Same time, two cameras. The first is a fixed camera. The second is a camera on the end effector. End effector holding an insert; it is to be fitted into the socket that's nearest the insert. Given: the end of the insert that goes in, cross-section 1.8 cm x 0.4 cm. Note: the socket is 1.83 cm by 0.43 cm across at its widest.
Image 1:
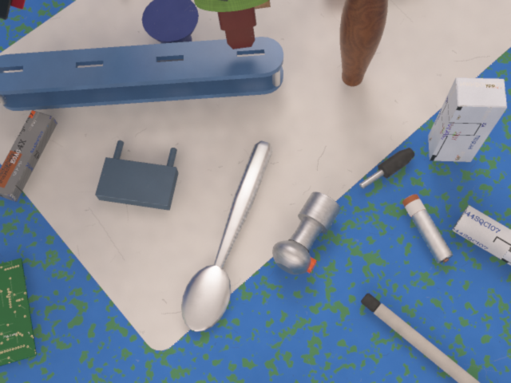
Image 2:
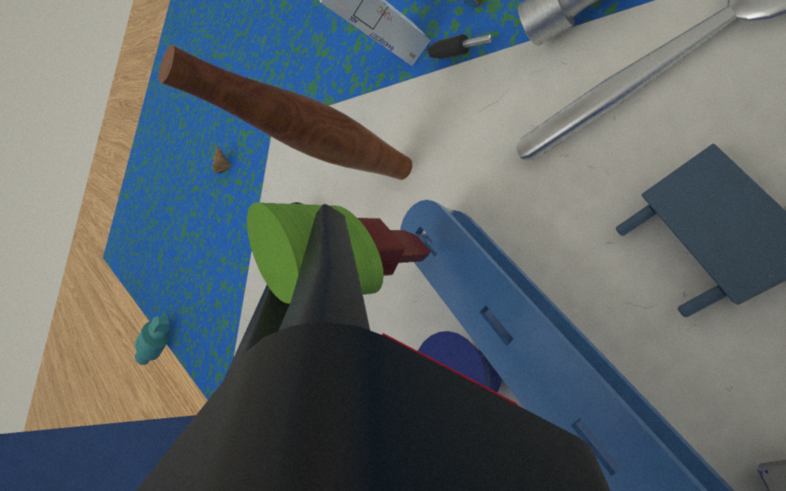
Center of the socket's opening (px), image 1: (250, 53)
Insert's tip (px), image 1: (242, 46)
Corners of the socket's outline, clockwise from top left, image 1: (236, 51), (264, 49), (264, 54), (236, 56)
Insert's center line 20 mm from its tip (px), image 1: (238, 22)
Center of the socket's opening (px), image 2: (427, 241)
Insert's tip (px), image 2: (422, 245)
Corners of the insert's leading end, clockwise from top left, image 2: (416, 234), (431, 250), (428, 255), (413, 239)
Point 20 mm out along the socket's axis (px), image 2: (398, 233)
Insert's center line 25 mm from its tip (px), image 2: (379, 246)
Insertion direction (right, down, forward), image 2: [0.69, 0.16, 0.70]
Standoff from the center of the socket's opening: 8.0 mm
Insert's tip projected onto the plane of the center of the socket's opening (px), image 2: (433, 248)
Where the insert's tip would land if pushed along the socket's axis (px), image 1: (242, 53)
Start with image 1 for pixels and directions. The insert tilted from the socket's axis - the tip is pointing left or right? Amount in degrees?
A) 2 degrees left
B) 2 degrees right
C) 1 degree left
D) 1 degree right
B
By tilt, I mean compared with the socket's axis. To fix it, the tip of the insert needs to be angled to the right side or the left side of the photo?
It needs to be angled to the left side.
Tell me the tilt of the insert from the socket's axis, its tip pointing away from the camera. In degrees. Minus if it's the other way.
-13
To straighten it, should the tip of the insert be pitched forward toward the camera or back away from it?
The tip should be pitched back away from the camera.
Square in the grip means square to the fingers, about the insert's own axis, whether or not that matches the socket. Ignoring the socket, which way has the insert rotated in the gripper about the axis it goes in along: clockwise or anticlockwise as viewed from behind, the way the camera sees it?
anticlockwise
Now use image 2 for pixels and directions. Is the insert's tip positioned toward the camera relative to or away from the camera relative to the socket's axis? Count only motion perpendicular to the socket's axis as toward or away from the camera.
Toward
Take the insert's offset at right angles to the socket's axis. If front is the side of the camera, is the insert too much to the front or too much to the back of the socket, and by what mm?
Too much to the front, 4.7 mm.
